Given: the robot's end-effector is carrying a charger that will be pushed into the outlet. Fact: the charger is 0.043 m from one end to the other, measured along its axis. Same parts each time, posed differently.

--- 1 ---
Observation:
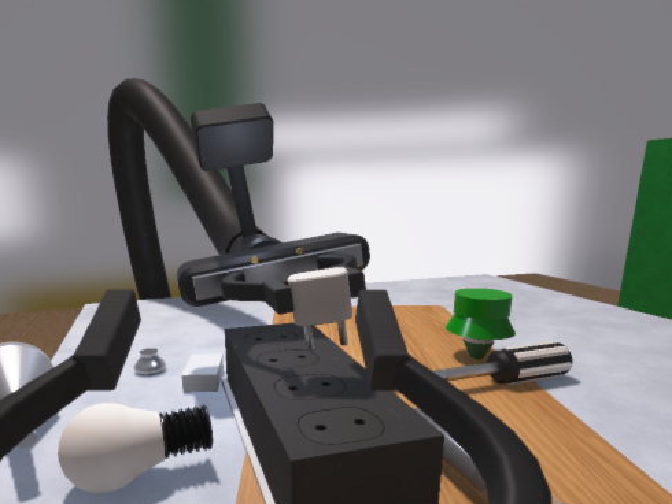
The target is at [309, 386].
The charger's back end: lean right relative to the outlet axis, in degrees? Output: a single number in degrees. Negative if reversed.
-8

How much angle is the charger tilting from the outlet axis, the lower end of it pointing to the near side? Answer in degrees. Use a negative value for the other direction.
-1

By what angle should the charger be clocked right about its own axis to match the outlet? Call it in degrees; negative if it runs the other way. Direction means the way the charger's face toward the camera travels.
19
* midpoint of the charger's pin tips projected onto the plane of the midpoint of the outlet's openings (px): [327, 376]
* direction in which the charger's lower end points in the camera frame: [0.16, 0.95, 0.26]

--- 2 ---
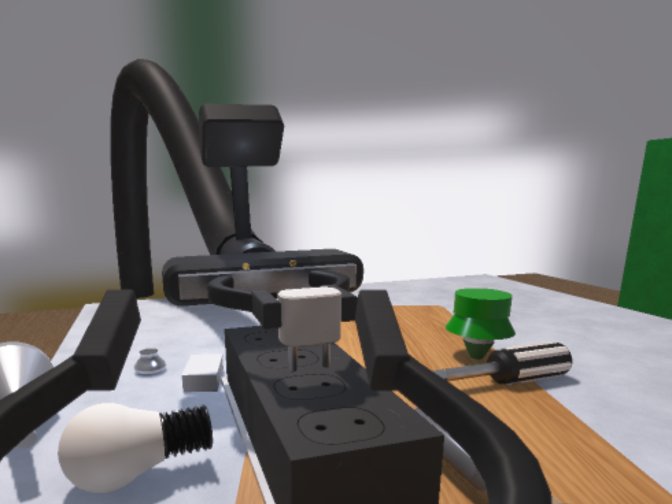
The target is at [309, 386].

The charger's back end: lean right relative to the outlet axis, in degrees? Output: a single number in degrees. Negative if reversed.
0

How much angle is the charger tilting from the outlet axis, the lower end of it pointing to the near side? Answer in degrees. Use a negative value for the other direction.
0

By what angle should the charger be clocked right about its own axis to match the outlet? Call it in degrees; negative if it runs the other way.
0
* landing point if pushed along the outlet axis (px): [309, 386]
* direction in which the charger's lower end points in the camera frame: [0.02, 0.97, 0.26]
